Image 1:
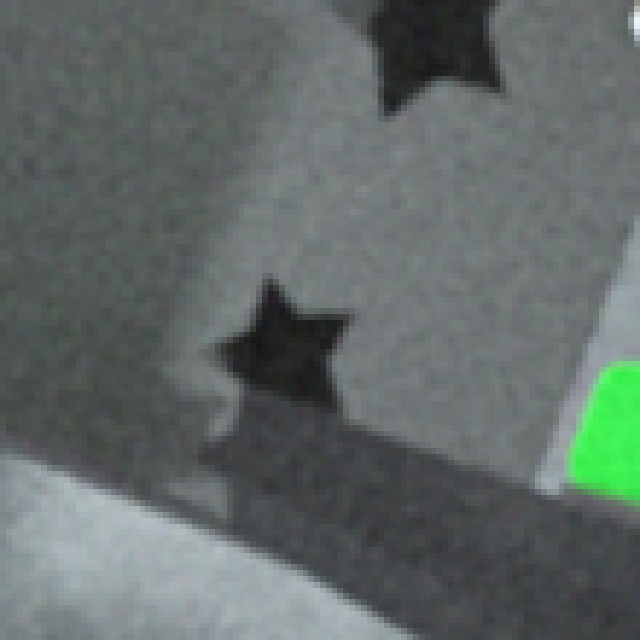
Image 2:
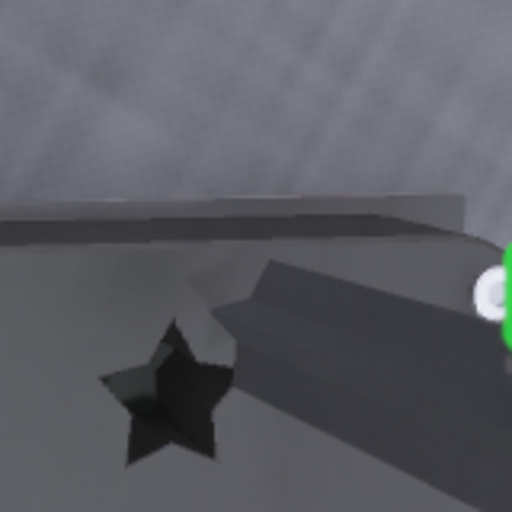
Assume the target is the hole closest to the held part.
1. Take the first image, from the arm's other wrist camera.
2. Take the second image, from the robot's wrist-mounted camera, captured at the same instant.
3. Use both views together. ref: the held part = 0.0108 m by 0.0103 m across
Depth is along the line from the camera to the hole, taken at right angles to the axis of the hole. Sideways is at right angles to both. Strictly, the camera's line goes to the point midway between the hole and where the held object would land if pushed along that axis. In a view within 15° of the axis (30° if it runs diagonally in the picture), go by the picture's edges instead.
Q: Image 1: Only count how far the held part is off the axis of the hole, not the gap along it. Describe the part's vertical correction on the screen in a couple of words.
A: Move it up

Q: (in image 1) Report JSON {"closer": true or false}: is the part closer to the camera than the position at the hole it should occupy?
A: {"closer": true}

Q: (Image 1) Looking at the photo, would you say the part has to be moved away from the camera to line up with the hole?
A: Yes

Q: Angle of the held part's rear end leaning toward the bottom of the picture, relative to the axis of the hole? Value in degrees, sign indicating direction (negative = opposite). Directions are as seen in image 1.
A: 1
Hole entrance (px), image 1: (284, 359)
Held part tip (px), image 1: (259, 459)
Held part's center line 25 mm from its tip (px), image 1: (391, 519)
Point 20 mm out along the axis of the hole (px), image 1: (382, 383)
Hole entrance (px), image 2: (173, 399)
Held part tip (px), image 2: (270, 327)
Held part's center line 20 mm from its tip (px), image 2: (361, 363)
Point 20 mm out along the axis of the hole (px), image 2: (243, 446)
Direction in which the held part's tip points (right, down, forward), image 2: [-0.33, 0.02, 0.94]
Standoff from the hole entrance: 14.1 mm
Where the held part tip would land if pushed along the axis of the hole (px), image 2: (218, 304)
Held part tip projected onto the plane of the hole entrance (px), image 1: (199, 436)
